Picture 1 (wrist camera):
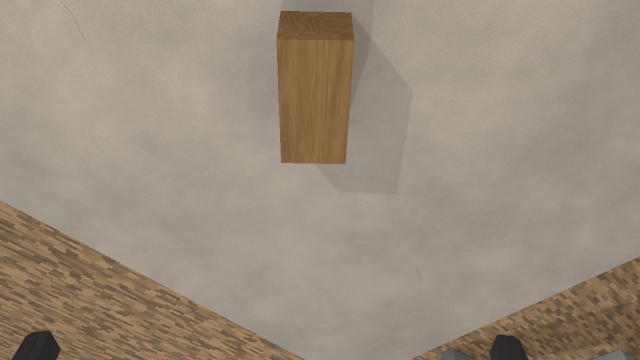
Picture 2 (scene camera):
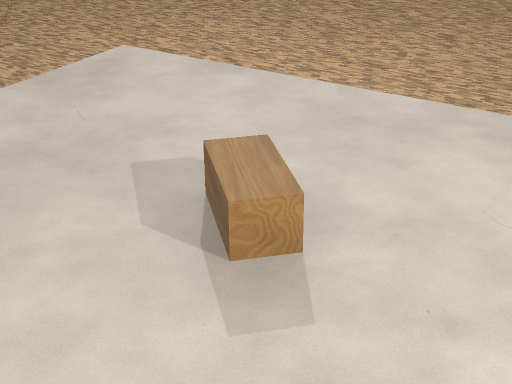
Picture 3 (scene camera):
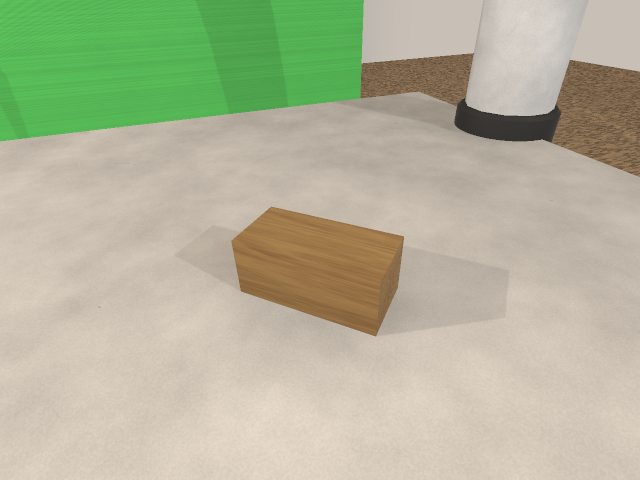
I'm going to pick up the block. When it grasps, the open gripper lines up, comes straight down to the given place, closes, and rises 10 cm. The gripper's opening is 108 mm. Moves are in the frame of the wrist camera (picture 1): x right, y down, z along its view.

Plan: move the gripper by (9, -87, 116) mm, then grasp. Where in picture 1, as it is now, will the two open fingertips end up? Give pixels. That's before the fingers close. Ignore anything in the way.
(201, 79) and (426, 82)

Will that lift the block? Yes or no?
Yes

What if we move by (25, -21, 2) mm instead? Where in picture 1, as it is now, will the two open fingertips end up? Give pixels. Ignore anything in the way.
(159, 251) and (587, 256)

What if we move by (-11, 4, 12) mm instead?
(40, 339) and (438, 343)
